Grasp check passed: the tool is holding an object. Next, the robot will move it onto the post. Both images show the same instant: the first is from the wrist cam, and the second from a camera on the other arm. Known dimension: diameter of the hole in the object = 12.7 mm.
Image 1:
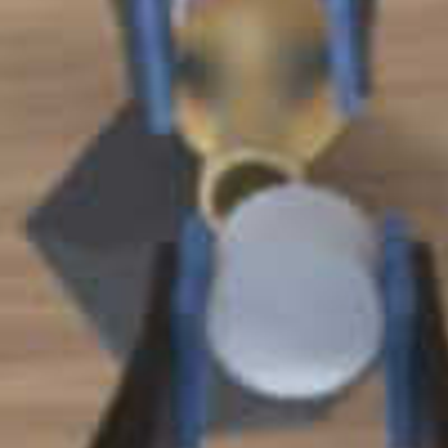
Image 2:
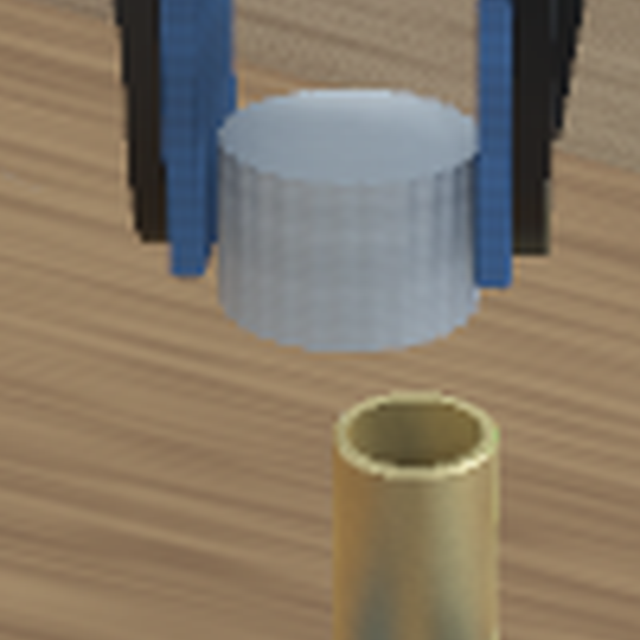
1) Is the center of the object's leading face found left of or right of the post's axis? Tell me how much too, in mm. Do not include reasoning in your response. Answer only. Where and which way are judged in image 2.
left, 4.5 mm
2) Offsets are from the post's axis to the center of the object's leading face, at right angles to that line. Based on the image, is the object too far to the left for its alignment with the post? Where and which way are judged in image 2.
Yes
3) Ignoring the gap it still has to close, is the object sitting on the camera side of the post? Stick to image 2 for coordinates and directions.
No
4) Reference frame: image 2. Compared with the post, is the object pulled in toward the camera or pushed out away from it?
Pushed out
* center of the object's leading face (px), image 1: (296, 260)
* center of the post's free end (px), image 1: (253, 200)
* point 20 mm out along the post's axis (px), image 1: (248, 287)
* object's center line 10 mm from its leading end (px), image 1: (294, 309)
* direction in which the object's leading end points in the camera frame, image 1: [0.02, -0.31, 0.95]
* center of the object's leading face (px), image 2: (348, 295)
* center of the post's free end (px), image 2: (415, 432)
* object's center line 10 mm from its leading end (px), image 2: (350, 159)
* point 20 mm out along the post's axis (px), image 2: (415, 164)
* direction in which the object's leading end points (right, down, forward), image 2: [-0.02, 0.93, 0.36]
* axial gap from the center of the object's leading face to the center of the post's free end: 8.9 mm
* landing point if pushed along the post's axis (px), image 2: (350, 410)
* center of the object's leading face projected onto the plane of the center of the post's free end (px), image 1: (296, 223)
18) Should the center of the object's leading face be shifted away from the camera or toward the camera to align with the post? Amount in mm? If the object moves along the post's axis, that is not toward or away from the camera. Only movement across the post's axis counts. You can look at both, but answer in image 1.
toward, 2.6 mm
